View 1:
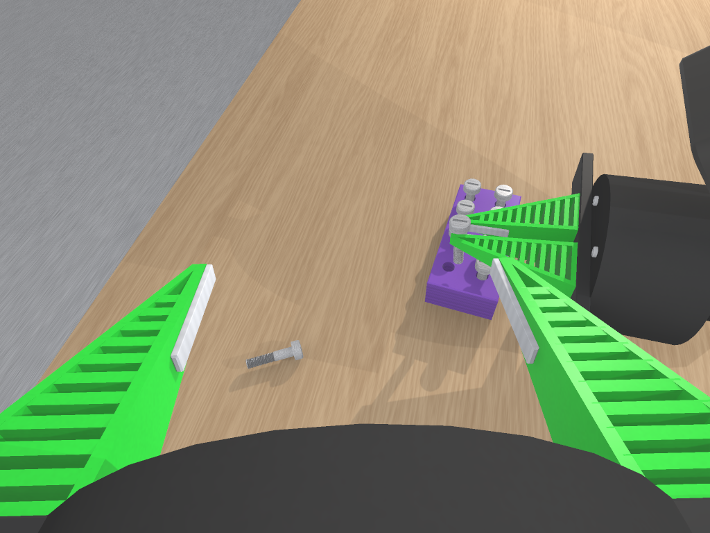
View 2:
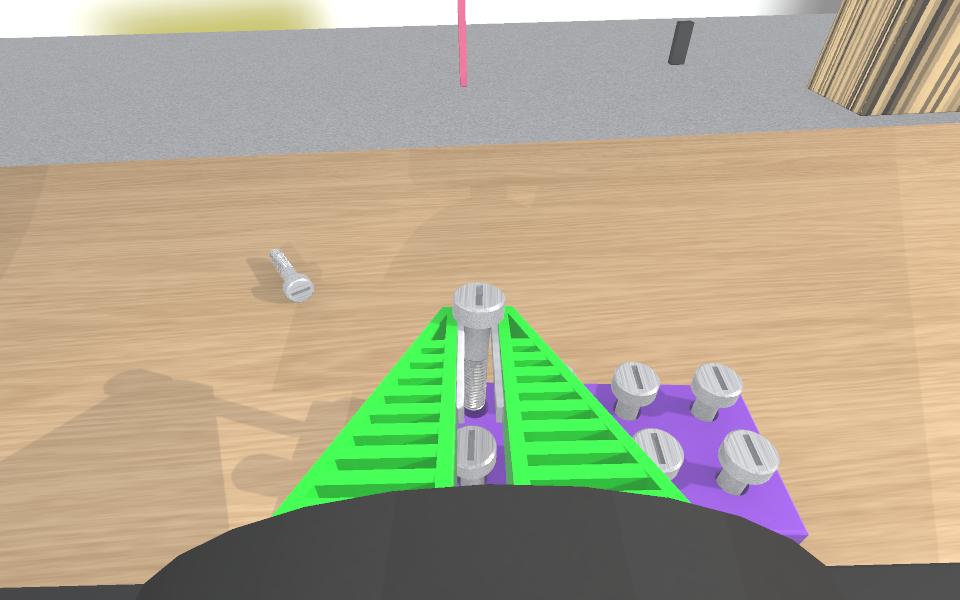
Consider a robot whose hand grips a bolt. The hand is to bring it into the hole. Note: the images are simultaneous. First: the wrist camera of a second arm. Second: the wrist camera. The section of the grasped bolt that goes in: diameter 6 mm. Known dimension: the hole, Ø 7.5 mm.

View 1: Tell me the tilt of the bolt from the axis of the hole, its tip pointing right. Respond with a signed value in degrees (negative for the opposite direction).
6
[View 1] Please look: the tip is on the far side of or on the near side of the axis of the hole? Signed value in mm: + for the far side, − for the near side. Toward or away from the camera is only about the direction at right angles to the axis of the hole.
-1
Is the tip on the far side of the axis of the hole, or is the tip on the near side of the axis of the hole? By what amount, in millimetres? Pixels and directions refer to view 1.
1 mm to the near side
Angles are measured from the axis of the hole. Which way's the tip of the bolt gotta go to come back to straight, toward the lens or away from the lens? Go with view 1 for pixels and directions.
Away
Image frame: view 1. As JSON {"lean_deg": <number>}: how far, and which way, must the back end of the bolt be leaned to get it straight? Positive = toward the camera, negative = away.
{"lean_deg": 3}
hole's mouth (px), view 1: (448, 266)
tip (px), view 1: (458, 260)
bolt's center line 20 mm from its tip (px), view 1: (459, 237)
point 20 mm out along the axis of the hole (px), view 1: (452, 246)
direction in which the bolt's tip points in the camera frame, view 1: [0.14, 0.65, 0.74]
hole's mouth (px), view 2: (475, 406)
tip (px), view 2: (473, 402)
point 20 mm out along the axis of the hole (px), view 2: (473, 356)
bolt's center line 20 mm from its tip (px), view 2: (476, 341)
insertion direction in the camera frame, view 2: [0.01, 0.75, 0.66]
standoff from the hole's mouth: 8 mm
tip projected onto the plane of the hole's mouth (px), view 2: (474, 422)
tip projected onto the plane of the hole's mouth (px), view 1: (456, 269)
